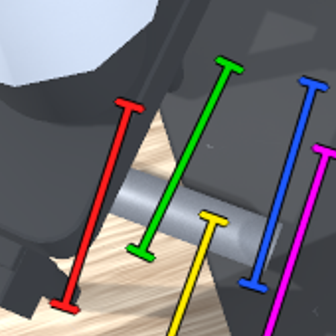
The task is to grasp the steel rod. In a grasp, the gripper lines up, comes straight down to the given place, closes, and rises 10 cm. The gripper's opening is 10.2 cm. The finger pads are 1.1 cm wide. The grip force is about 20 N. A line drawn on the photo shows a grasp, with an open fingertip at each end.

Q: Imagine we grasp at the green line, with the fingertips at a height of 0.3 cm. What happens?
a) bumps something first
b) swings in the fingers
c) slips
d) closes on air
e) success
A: e
